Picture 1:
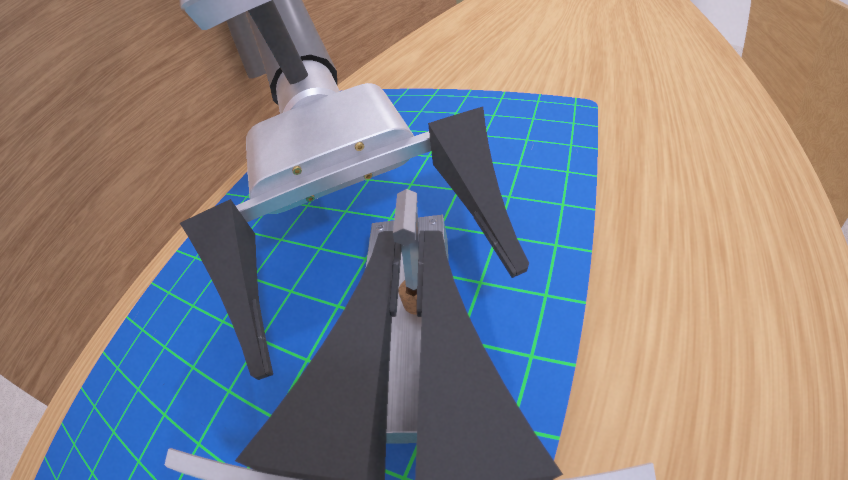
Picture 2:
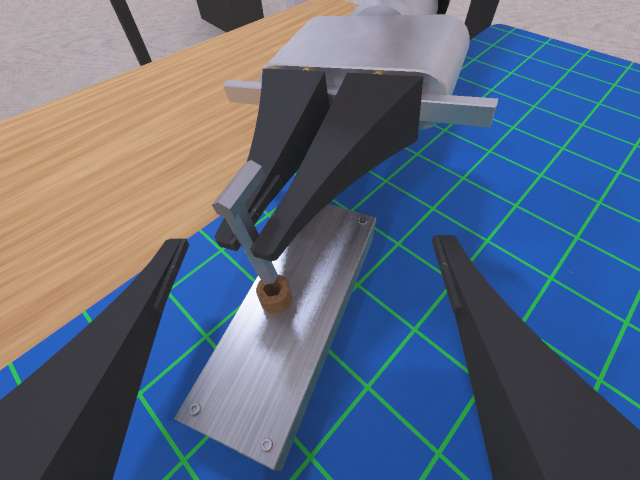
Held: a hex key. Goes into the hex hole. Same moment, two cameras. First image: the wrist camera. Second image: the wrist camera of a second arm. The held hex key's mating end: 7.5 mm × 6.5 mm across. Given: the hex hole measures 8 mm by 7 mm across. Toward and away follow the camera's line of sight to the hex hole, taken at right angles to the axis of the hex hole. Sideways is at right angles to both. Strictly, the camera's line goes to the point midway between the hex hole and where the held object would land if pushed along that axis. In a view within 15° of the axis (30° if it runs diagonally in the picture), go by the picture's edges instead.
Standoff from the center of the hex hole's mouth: 6 mm
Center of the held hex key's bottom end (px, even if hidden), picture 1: [414, 283]
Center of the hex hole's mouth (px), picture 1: [413, 288]
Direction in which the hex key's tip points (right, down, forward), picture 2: [0.15, 0.60, 0.79]
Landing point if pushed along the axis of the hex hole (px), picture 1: [416, 291]
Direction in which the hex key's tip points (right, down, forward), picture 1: [0.04, 0.69, 0.72]
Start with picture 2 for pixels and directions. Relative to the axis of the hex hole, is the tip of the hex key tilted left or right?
Right
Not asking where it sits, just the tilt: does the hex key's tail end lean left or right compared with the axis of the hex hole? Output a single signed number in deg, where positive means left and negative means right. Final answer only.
5.8
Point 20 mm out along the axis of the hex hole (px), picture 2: [264, 261]
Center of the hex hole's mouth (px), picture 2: [272, 288]
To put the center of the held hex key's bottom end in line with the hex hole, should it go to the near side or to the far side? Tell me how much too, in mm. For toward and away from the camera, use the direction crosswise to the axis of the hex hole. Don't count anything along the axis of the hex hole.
2 mm to the near side
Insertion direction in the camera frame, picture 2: [0.03, 0.57, 0.82]
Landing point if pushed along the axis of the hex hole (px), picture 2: [271, 284]
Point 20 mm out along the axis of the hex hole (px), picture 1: [404, 258]
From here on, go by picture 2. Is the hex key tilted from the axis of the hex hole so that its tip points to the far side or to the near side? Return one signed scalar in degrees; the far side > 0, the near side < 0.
-4.6
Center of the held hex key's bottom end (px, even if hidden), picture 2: [269, 277]
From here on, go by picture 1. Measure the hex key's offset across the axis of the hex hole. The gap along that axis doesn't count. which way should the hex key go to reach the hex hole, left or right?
left
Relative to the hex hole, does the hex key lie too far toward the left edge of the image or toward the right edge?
It lies too far toward the right edge.
